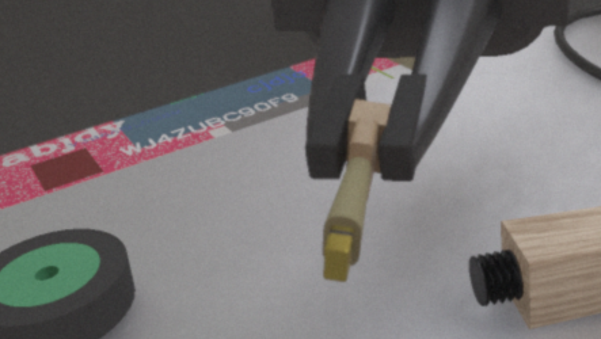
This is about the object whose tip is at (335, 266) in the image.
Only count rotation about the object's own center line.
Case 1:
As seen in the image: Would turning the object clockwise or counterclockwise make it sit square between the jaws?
counterclockwise

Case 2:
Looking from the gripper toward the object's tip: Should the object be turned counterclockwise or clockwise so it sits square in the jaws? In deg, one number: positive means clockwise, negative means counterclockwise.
9

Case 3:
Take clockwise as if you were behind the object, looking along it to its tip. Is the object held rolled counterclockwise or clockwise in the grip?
counterclockwise

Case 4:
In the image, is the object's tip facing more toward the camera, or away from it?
toward

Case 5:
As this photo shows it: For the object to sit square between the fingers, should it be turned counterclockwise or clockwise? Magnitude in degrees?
9 deg counterclockwise
